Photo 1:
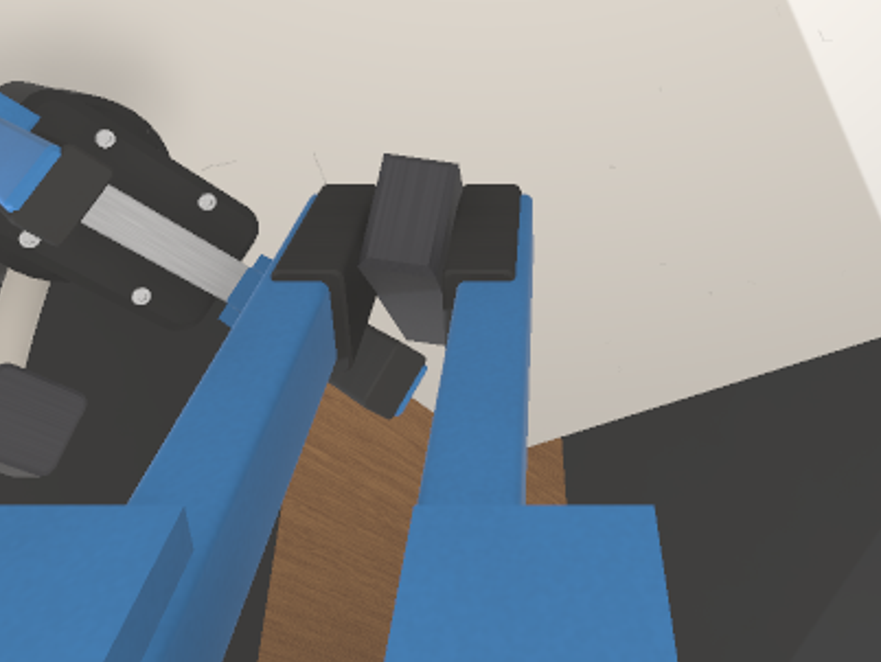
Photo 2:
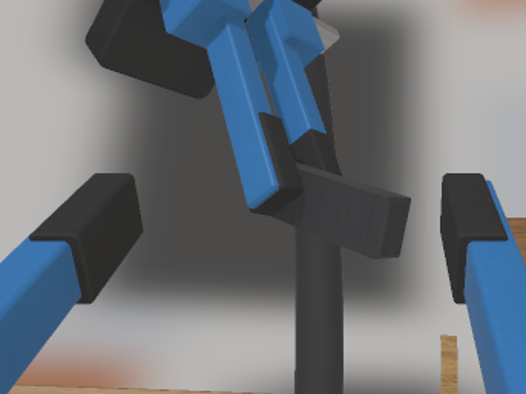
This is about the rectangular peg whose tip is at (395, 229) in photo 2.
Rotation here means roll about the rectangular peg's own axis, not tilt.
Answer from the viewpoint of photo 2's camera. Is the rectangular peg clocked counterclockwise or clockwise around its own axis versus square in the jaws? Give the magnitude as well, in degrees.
8° counterclockwise
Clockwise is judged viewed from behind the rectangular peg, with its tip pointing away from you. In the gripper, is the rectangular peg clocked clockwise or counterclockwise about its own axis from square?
clockwise
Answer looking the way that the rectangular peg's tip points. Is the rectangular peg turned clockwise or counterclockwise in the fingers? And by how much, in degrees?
8° clockwise
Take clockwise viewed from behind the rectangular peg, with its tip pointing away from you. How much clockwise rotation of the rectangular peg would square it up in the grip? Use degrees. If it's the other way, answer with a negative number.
-8
